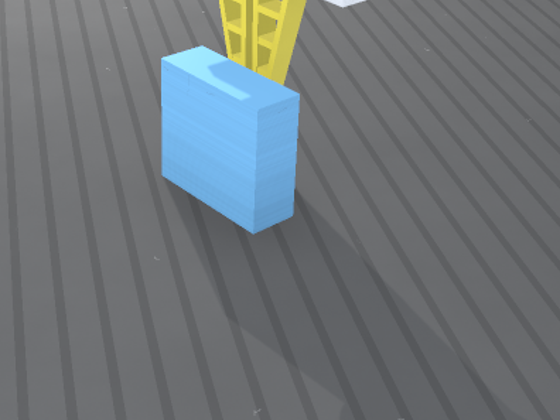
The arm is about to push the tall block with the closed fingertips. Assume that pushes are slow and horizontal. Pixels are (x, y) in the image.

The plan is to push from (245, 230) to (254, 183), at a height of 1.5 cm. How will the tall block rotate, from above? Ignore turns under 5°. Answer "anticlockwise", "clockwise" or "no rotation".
anticlockwise
